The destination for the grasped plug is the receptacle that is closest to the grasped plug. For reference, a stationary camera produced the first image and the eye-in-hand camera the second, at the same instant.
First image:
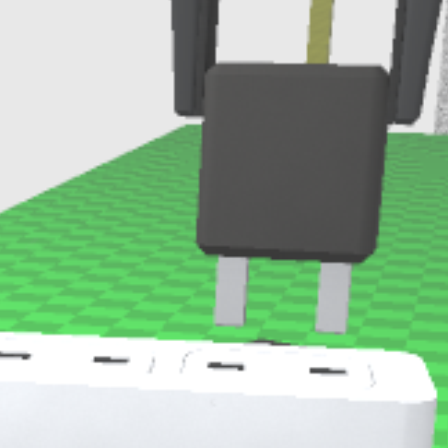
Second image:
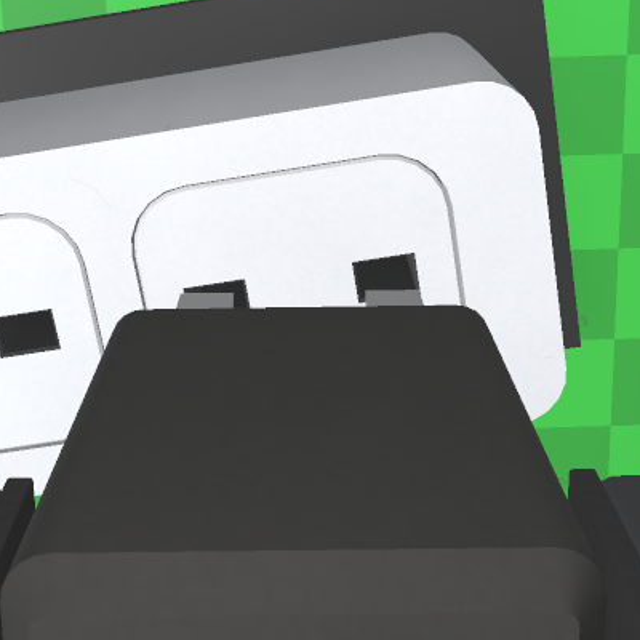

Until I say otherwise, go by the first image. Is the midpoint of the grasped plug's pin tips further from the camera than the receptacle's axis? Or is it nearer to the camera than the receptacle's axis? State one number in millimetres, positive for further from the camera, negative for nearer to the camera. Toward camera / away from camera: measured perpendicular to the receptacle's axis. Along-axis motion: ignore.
2

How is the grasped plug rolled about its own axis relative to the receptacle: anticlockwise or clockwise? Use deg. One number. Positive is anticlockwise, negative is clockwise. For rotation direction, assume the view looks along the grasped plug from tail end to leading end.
-8

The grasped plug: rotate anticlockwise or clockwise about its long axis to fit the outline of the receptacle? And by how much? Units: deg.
8 degrees anticlockwise

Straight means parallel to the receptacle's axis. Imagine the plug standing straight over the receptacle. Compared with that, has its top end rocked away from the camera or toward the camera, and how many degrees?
Away from the camera, 3 degrees.

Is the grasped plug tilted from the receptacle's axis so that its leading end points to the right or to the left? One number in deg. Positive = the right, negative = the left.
0
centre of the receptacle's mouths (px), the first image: (277, 368)
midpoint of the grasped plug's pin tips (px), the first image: (279, 329)
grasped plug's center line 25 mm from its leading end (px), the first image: (288, 213)
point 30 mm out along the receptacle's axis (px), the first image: (287, 231)
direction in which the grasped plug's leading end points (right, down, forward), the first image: [-0.02, 0.96, 0.28]
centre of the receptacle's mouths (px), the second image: (301, 291)
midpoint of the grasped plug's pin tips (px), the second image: (299, 305)
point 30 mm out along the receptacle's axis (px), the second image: (306, 429)
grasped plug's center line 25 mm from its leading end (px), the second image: (301, 418)
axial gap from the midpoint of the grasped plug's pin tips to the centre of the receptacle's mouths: 8 mm
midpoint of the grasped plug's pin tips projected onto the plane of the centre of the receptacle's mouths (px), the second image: (299, 275)
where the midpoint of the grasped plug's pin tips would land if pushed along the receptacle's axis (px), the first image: (276, 366)
